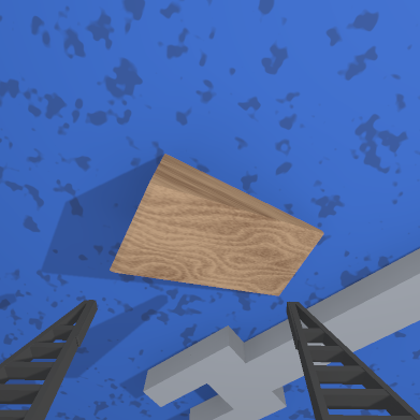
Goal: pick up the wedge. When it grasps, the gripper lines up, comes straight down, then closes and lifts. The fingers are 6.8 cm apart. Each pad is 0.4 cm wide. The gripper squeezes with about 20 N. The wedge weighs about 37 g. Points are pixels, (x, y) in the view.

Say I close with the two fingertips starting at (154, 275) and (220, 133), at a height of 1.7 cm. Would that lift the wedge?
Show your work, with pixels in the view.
Way in: clear.
The fingers overlap it by 1.4 cm from their tips.
Width at the pads: 3.8 cm
Once gripped, the pads press on it about 5° from head-on.
Weight: about 37 g
Center of mass: (203, 231), 1.1 cm horizontally from the middle of where it's gripped
The pads can hold that.
Answer: Yes
